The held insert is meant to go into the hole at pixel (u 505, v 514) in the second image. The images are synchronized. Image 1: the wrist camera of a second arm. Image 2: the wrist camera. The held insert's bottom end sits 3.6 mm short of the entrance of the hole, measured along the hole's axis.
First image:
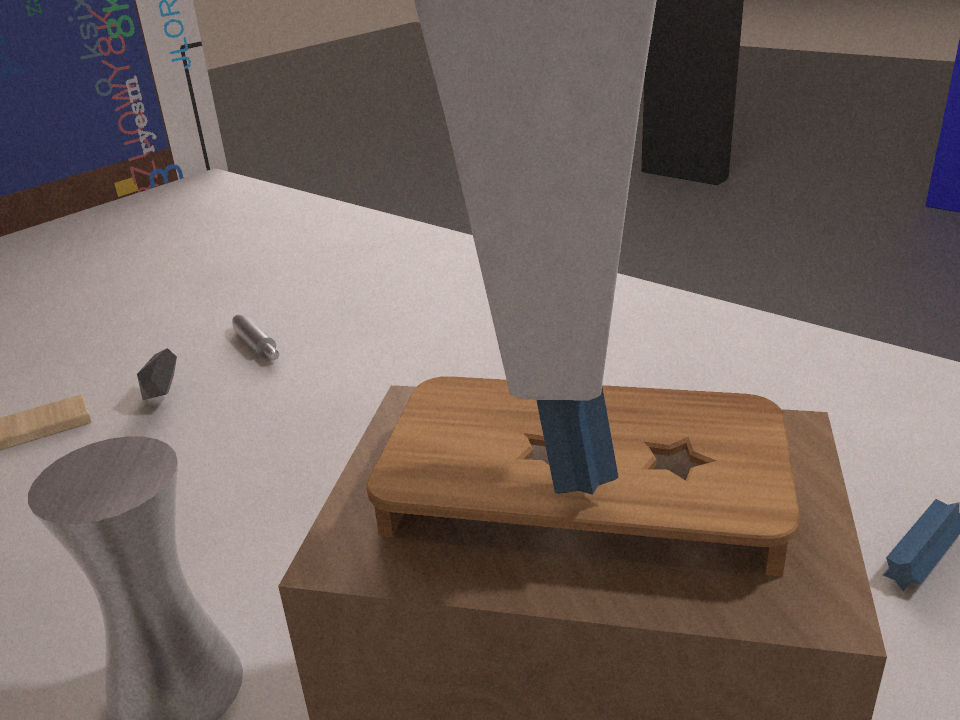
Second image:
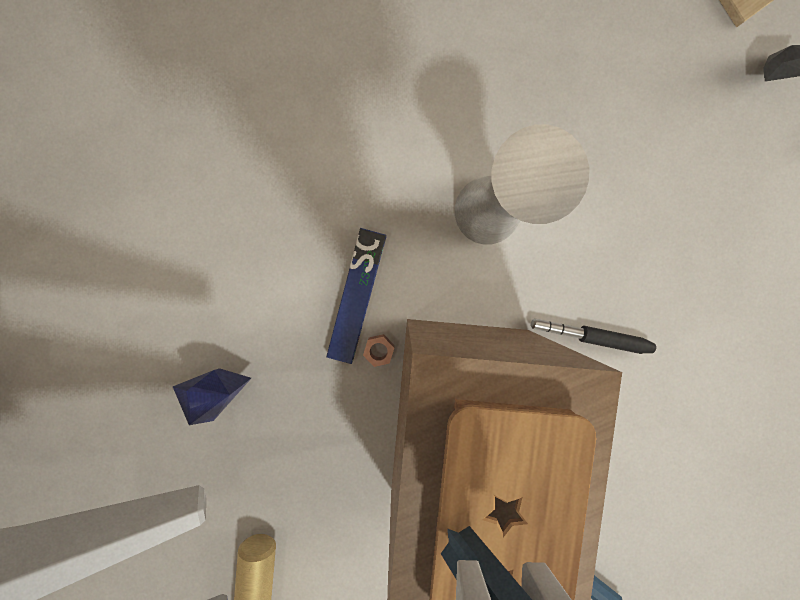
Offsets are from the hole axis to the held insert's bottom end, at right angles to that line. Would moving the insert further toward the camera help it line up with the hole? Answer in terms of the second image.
Yes
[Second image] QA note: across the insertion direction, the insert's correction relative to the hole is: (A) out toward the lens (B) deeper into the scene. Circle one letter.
A
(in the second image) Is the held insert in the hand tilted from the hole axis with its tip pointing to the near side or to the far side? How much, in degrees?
Far side, 6°
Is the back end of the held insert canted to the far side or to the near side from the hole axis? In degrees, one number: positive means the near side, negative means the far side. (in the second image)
6
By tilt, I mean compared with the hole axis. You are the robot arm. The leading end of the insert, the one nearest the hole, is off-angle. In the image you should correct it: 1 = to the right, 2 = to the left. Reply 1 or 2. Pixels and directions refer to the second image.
1
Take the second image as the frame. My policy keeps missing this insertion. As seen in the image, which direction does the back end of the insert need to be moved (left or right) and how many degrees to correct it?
Left, 16 degrees
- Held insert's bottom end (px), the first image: (584, 483)
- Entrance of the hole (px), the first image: (550, 448)
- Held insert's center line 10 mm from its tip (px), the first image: (575, 433)
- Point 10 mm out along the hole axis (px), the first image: (549, 406)
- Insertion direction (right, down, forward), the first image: [0.06, 0.87, 0.49]
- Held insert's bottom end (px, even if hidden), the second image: (458, 543)
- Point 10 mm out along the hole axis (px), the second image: (515, 537)
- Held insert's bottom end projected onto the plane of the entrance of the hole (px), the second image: (456, 535)
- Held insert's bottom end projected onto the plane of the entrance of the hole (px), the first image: (584, 498)
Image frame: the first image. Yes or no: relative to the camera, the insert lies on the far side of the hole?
No
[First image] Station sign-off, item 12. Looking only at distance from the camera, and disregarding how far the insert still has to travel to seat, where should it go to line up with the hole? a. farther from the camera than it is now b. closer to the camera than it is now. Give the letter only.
a
